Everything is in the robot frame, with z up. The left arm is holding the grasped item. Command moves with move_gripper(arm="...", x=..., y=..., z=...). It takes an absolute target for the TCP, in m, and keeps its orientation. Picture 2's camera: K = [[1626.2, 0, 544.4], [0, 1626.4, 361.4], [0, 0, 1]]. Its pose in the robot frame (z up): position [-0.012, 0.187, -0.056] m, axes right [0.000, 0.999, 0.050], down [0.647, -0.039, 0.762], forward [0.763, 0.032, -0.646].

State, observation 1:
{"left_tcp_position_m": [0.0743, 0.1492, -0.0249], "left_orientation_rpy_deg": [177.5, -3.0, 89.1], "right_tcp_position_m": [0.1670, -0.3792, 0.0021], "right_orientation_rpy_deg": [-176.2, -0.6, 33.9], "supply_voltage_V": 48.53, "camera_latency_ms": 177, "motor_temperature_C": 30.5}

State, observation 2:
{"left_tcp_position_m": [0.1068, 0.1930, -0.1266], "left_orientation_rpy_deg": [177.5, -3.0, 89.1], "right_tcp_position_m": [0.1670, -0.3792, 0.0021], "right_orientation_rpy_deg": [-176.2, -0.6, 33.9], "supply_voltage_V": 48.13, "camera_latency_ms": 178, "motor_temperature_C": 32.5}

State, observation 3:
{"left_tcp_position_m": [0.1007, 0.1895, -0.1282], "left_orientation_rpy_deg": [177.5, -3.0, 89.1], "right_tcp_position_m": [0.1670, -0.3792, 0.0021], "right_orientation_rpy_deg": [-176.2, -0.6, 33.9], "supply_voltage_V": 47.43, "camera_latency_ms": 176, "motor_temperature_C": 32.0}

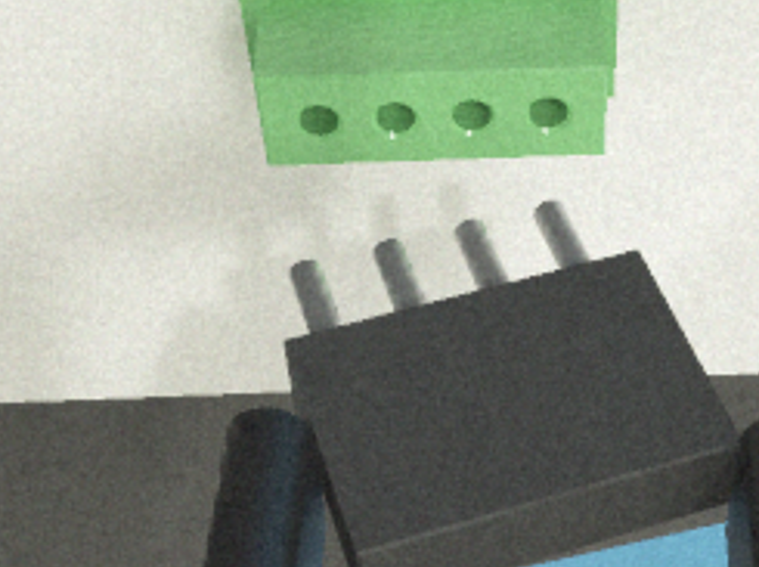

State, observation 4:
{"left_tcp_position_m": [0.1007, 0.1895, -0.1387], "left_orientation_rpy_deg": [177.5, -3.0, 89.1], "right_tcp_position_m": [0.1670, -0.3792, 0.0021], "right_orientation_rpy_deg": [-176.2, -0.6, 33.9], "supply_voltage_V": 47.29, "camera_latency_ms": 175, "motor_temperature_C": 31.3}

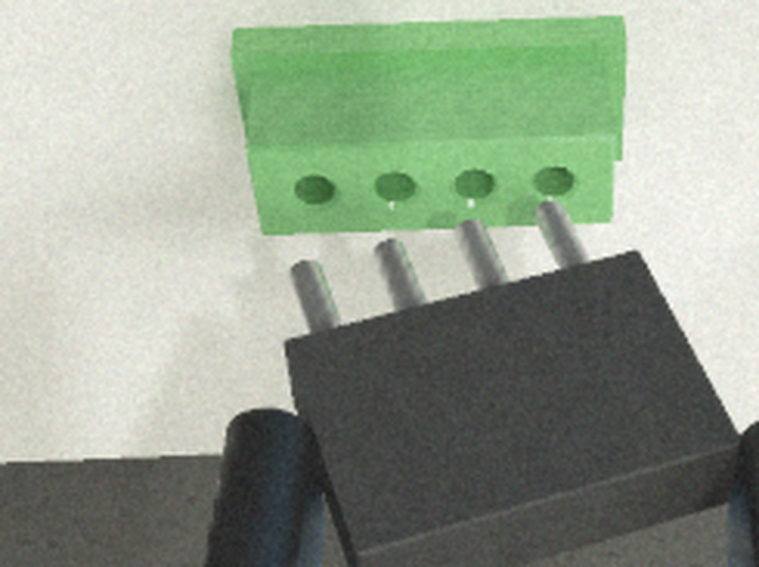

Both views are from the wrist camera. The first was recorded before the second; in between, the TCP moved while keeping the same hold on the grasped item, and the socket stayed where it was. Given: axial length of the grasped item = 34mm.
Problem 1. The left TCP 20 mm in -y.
move_gripper(arm="left", x=0.1007, y=0.1695, z=-0.1387)
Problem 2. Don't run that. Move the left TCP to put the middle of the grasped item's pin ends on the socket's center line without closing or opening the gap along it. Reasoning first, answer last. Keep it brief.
Now at [0.1007, 0.1895, -0.1387]
Move by [0.0036, 0.0004, 0.0000]
x: 0.1007 + 0.0036 = 0.1043
y: 0.1895 + 0.0004 = 0.1899
z: -0.1387 + 0.0000 = -0.1387
=> move_gripper(arm="left", x=0.1043, y=0.1899, z=-0.1387)
